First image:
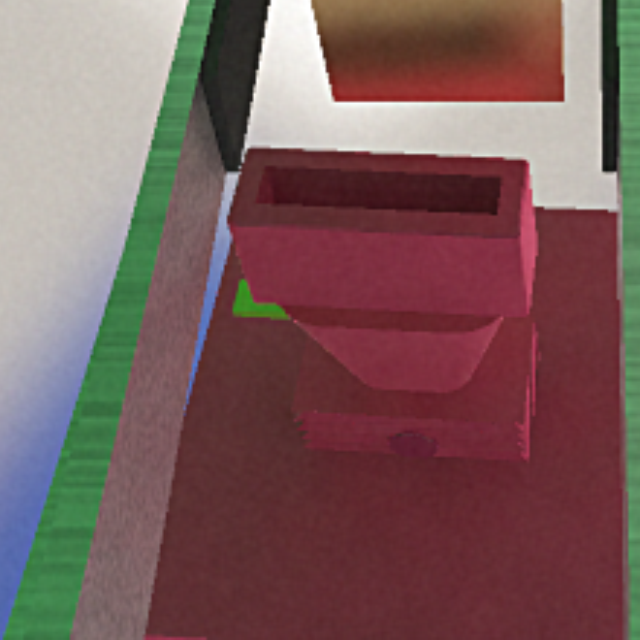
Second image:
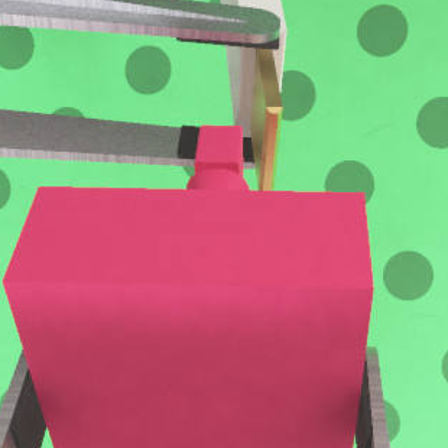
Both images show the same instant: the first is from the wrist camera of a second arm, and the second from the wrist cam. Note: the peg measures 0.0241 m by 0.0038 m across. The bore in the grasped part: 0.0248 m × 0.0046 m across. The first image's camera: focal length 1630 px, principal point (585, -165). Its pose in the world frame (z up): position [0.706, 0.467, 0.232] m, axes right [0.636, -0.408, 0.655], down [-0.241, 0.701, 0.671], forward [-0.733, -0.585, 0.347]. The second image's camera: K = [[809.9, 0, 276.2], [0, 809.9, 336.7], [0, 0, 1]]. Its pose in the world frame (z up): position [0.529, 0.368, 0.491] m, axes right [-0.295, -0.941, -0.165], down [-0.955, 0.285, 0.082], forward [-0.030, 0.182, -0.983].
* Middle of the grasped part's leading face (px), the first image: (379, 190)
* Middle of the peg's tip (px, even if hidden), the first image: (450, 91)
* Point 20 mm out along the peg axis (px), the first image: (461, 181)
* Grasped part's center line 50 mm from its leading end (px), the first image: (429, 424)
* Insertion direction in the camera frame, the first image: [0.00, -0.64, -0.77]
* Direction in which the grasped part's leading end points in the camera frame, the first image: [-0.04, -0.73, -0.69]
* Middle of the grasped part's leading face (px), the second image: (223, 180)
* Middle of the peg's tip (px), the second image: (270, 154)
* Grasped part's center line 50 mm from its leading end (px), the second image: (207, 327)
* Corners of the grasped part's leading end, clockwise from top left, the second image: (199, 124), (242, 125), (244, 230), (206, 229)
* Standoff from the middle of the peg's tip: 1 mm
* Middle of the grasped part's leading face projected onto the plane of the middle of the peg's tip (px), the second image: (223, 177)
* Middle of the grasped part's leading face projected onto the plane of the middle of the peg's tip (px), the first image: (377, 184)
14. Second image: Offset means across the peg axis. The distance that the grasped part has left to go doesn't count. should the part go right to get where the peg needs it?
yes
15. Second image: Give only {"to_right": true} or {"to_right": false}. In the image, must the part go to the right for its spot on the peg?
{"to_right": true}
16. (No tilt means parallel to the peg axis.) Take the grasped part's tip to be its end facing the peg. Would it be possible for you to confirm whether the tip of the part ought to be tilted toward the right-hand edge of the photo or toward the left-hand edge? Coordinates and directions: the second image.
It ought to be tilted toward the left-hand edge.
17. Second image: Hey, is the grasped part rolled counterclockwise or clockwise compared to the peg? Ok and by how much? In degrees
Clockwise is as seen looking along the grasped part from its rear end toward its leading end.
Counterclockwise, 4°
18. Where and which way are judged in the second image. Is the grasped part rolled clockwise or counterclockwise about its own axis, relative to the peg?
Counterclockwise
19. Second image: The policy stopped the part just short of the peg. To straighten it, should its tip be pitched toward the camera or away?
Its tip should be pitched toward the camera.
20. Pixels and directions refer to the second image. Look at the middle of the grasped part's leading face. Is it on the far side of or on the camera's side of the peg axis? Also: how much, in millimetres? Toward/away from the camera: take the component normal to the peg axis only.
Far side, 5 mm
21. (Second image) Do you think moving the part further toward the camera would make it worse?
No
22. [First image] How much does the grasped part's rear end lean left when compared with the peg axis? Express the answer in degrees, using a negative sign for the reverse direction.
-1
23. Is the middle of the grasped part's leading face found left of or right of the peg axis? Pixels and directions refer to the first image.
Left
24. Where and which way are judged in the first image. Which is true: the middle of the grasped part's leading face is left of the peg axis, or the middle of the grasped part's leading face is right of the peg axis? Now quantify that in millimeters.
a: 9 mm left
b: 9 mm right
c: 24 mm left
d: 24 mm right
a
